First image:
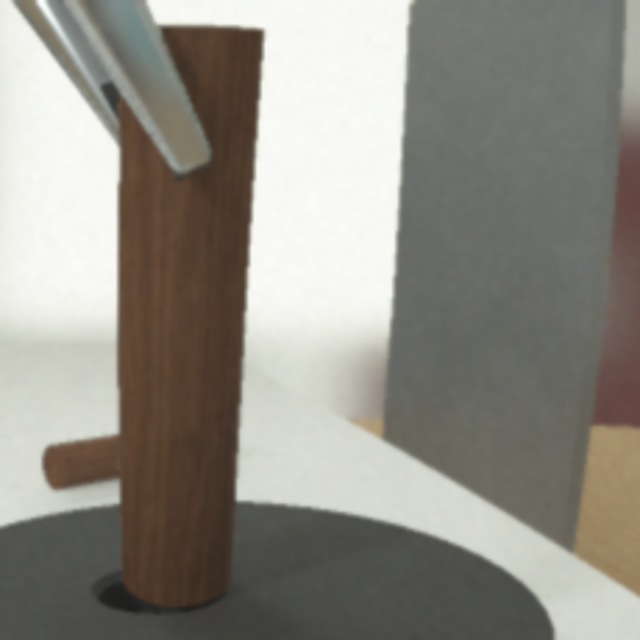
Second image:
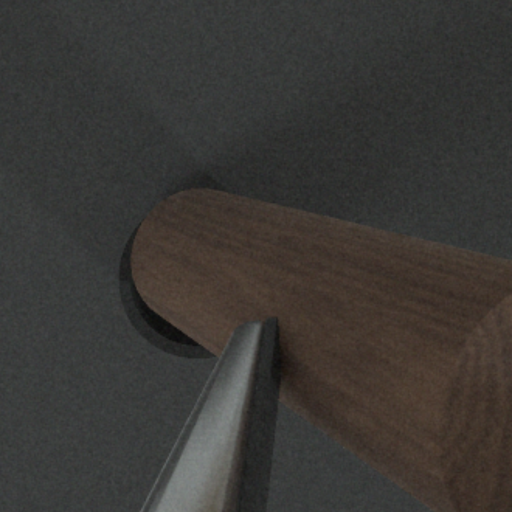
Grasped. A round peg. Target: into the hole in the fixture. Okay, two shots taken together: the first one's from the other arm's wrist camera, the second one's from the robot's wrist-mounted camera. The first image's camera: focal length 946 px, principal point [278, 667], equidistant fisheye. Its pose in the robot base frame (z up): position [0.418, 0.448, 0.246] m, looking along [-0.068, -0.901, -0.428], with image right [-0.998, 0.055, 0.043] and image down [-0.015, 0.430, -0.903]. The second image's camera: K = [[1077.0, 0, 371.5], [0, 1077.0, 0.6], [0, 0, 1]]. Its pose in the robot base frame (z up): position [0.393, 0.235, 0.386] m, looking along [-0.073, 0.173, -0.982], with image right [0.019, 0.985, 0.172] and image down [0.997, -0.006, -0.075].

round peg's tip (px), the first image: [177, 573]
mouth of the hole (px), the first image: [158, 588]
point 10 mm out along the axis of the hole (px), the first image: [158, 548]
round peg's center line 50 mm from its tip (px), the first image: [180, 376]
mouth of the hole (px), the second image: [202, 275]
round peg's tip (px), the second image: [197, 255]
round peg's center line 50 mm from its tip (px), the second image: [287, 296]
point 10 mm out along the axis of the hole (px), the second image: [203, 284]
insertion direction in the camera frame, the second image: [-0.17, 0.07, 0.98]
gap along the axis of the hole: 3.5 mm
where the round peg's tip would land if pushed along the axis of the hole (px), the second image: [197, 252]
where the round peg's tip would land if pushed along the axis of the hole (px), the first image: [176, 587]
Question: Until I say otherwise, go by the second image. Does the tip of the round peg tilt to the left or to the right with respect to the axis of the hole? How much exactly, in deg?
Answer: left, 15 degrees
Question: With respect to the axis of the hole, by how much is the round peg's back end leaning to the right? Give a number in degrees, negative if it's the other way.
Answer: 15
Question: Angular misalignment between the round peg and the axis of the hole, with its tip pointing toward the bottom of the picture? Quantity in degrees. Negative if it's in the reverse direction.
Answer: 1
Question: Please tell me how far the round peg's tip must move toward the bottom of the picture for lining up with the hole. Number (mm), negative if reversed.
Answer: 4.4
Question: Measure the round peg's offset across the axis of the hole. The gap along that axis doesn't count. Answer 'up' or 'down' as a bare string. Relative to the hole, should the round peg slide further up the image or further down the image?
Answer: down
